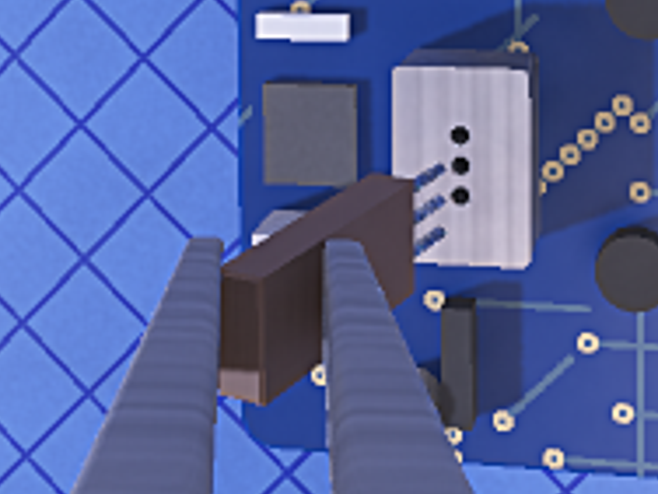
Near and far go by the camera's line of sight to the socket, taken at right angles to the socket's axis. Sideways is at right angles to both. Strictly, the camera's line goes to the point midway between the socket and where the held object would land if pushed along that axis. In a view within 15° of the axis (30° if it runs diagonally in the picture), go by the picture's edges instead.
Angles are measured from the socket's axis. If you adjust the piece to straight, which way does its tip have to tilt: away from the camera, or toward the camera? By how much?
Away from the camera, 12 degrees
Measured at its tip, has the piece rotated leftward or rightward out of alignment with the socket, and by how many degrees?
Rightward, 12°
